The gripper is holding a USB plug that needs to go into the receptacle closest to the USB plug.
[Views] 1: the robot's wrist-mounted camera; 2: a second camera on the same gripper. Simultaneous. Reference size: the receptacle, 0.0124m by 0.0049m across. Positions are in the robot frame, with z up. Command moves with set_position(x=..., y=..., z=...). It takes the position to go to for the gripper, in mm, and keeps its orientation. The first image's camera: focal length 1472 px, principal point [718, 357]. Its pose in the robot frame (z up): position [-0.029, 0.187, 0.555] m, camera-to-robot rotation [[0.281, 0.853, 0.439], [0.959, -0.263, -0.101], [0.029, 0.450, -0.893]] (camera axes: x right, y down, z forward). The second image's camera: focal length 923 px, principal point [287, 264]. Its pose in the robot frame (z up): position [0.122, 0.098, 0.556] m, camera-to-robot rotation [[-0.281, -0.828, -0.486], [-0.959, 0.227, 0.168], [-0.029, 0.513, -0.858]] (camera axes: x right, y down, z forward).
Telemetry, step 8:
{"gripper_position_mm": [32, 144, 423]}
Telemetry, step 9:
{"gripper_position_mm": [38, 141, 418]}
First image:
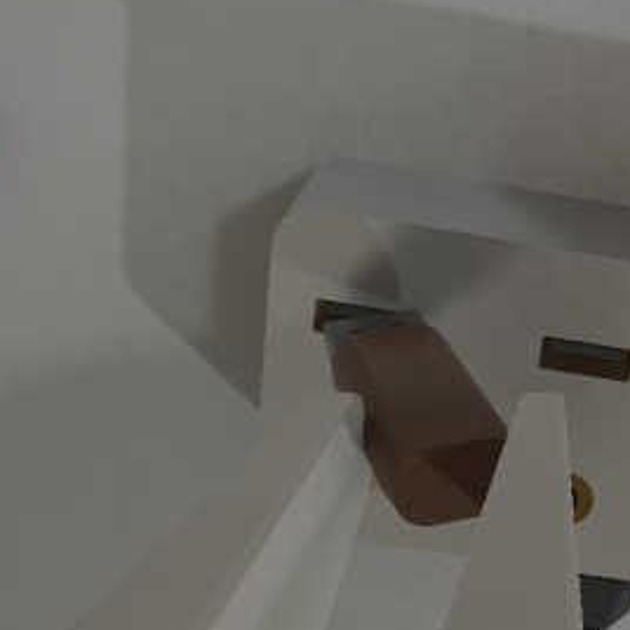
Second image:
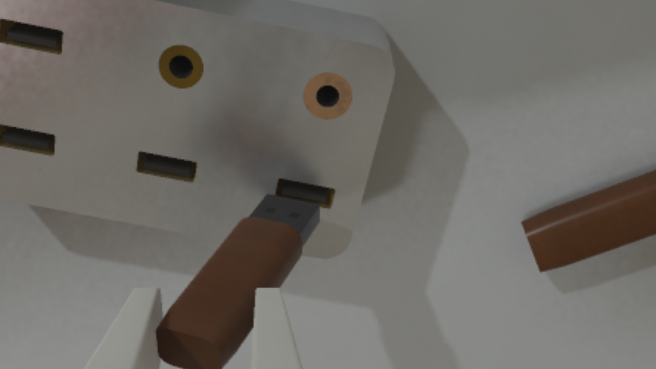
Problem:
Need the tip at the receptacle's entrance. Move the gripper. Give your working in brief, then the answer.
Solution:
Now at [38, 141, 418]
Move by [0, -2, -5]
x: 38 + 0 = 38
y: 141 - 2 = 139
z: 418 - 5 = 413
So: set_position(x=38, y=139, z=413)

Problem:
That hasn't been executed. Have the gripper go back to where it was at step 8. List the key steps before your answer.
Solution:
Now at [38, 141, 418]
Move by [-6, 3, 5]
x: 38 - 6 = 32
y: 141 + 3 = 144
z: 418 + 5 = 423
So: set_position(x=32, y=144, z=423)
